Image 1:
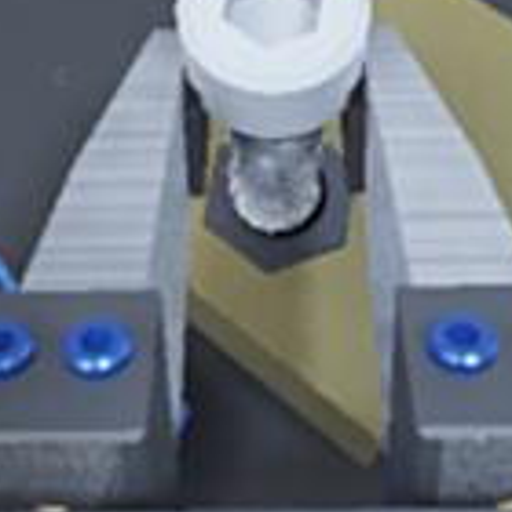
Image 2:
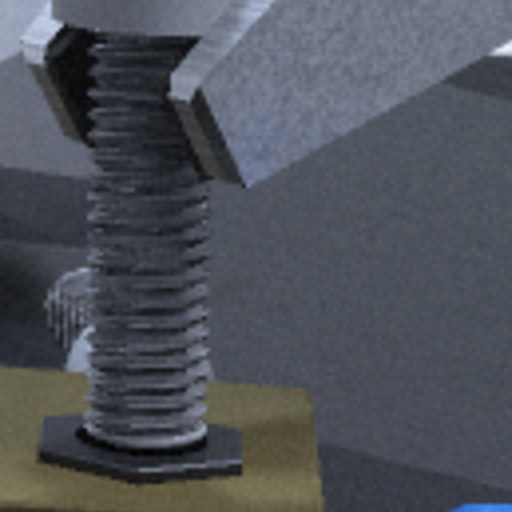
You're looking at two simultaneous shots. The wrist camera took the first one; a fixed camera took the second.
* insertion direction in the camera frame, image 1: [0.05, 0.41, 0.91]
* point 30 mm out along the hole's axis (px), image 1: (276, 130)

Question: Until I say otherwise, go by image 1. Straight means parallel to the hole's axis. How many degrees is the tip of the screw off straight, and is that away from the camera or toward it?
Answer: 1.6°, toward the camera

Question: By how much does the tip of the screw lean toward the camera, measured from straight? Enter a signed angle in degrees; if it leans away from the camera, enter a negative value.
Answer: 1.6°
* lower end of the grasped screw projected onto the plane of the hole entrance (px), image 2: (145, 439)
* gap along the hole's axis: 0.9 mm
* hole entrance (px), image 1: (280, 192)
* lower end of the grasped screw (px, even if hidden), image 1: (274, 190)
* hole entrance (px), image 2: (141, 437)
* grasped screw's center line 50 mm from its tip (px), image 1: (273, 64)
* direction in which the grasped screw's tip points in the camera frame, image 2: [-0.05, 0.94, 0.35]
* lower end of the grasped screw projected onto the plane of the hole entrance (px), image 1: (274, 191)
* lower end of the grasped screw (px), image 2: (145, 432)
